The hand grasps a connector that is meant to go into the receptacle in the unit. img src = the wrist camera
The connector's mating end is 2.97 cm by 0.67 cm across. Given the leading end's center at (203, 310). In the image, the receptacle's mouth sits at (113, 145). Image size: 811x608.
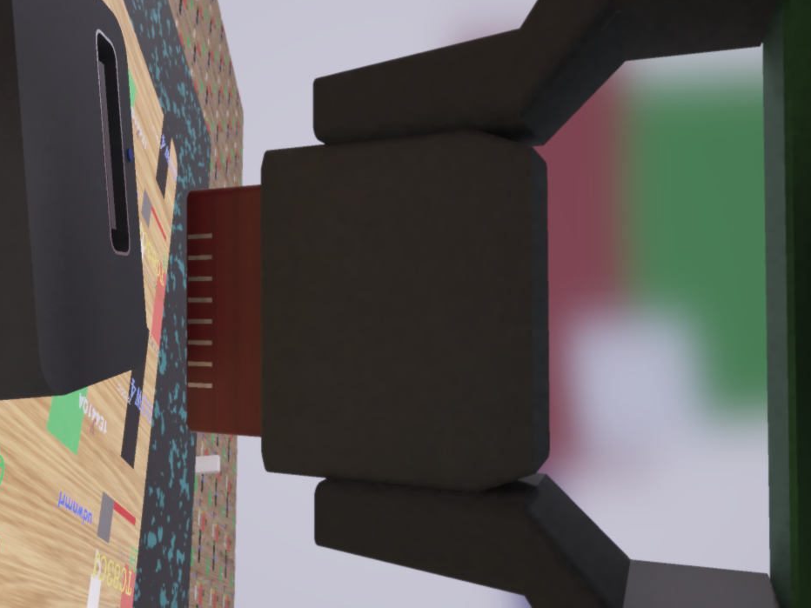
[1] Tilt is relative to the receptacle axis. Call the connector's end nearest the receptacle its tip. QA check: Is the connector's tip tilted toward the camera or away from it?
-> The tip is tilted 28° away from the camera.

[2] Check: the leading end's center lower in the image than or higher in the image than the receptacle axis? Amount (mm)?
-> Lower, 22.5 mm

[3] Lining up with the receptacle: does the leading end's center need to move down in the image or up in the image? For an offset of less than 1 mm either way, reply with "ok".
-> Up

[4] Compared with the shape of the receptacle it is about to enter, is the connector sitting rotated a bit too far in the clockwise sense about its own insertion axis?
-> Yes

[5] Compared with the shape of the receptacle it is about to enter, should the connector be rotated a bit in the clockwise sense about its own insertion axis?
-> No

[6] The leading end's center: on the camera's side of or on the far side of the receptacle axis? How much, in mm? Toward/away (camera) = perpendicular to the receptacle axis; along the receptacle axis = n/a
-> Camera's side, 16.0 mm

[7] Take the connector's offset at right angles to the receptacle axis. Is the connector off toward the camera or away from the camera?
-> toward the camera

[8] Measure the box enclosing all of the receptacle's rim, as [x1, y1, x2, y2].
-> [97, 34, 128, 252]

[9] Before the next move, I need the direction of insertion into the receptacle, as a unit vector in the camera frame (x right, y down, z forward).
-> [-0.99, 0.07, -0.10]

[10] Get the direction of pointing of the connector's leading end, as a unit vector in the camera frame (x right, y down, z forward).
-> [-0.93, 0.01, 0.36]

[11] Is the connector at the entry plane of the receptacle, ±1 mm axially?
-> No

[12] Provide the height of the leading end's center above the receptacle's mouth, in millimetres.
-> 13.6 mm

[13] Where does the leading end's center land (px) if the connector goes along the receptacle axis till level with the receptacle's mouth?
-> (90, 318)
